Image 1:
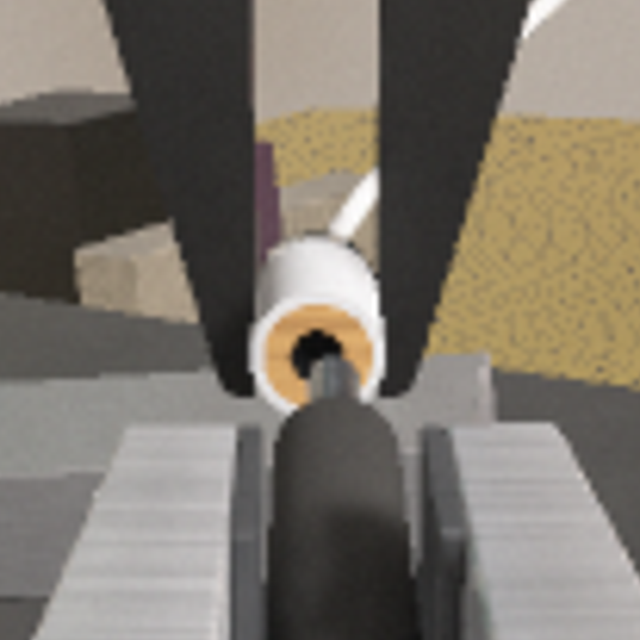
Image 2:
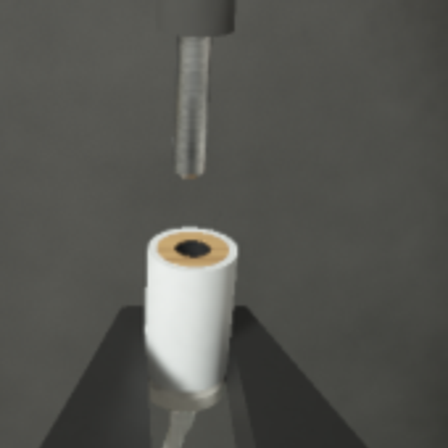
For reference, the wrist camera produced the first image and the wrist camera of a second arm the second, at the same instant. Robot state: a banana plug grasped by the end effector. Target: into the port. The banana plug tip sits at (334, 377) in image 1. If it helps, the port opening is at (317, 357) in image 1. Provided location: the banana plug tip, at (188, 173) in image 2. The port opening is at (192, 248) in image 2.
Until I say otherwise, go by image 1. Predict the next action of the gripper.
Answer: Move the banana plug 1.3 mm left and 1.6 mm to the far side. Then slide it straight in.
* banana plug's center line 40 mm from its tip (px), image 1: (340, 580)
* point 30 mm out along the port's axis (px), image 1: (320, 478)
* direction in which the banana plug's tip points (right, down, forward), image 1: [0.00, -0.21, 0.98]
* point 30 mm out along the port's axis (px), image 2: (203, 19)
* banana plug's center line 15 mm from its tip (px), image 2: (193, 53)
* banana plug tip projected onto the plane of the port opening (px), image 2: (184, 255)
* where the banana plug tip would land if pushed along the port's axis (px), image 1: (332, 337)
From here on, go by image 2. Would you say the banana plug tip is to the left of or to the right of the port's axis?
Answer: left
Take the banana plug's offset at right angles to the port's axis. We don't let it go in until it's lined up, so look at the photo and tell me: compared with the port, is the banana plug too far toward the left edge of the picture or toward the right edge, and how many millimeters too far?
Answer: Toward the left edge, 1.0 mm
